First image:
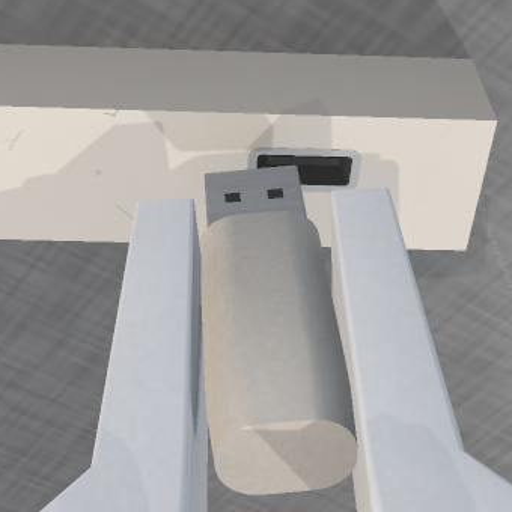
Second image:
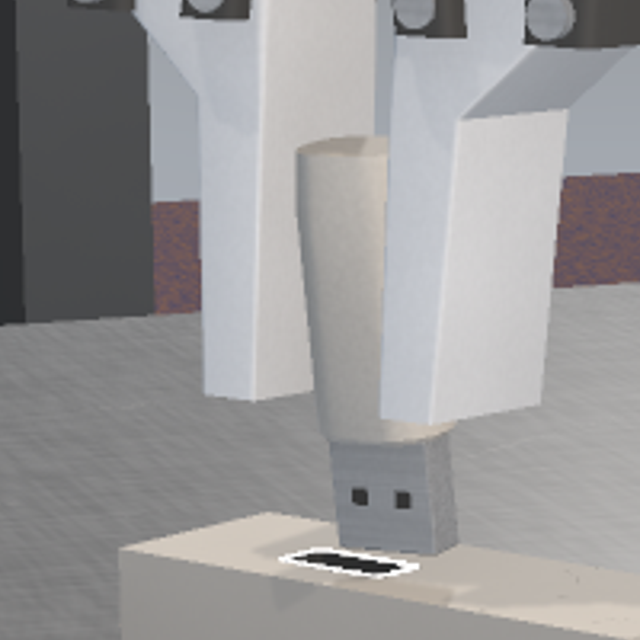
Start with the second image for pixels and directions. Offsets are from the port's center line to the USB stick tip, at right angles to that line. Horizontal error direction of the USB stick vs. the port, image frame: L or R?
R
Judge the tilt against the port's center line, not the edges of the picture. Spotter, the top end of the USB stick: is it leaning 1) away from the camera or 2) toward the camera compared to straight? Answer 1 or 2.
2
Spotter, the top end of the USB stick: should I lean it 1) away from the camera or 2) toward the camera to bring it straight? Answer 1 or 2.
1
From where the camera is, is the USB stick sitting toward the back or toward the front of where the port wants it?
front
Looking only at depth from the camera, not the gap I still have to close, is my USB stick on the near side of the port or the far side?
It's on the near side.
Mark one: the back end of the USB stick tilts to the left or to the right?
left
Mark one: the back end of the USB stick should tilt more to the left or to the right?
right
